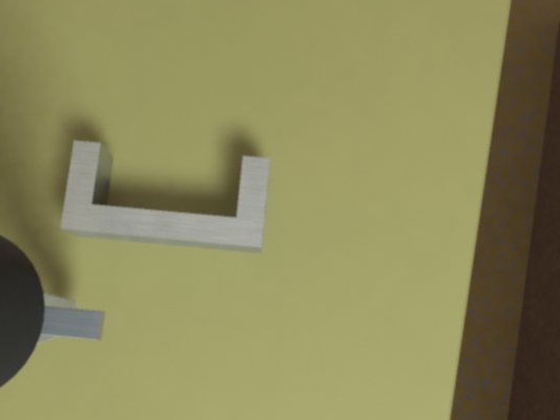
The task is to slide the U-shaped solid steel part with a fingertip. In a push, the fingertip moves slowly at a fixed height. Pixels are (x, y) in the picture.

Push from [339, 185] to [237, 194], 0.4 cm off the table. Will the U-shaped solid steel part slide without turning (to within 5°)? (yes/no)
yes
